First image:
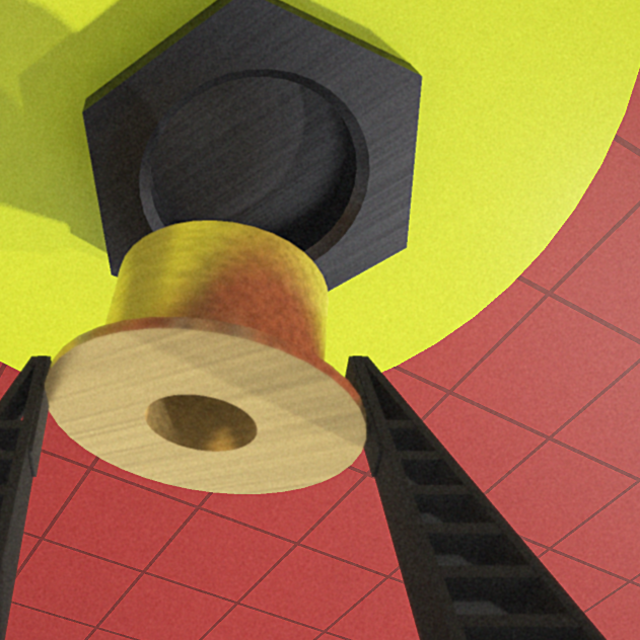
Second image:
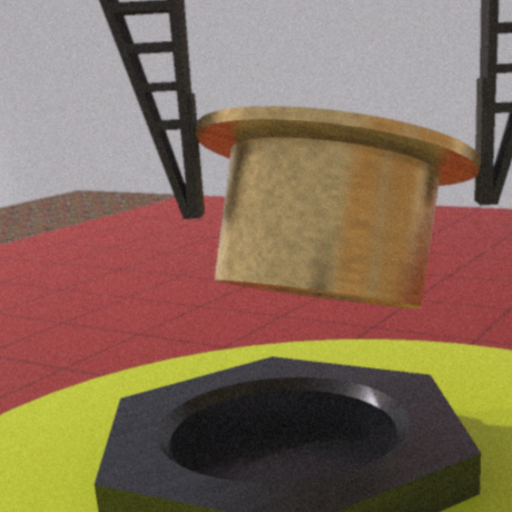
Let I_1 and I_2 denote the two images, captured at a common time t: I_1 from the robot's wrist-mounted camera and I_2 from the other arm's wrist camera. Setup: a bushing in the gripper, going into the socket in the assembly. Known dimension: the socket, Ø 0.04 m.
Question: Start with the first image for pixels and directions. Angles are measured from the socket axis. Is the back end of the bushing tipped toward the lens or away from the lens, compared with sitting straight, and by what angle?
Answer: Away from the lens, 16°

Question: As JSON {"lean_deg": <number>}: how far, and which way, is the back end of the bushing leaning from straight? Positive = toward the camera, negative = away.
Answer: {"lean_deg": -16}

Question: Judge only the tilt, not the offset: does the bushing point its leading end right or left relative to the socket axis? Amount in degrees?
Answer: right, 13°

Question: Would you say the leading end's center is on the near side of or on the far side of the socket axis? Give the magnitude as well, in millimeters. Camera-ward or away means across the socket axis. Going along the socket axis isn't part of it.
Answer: far side, 11.0 mm

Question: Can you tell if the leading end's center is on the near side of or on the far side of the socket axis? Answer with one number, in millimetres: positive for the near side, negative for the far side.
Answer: -11.0

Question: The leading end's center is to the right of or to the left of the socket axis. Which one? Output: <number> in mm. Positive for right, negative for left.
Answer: -9.3

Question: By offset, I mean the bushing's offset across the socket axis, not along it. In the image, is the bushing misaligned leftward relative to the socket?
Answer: Yes
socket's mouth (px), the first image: [253, 184]
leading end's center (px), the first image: [221, 294]
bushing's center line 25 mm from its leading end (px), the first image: [201, 415]
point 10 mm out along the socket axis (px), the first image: [259, 207]
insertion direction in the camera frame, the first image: [0.00, -0.57, 0.82]
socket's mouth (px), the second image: [282, 422]
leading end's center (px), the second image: [317, 294]
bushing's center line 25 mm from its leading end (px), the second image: [336, 155]
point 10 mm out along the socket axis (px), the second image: [279, 369]
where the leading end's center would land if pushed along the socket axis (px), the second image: [321, 393]
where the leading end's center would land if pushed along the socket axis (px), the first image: [215, 241]
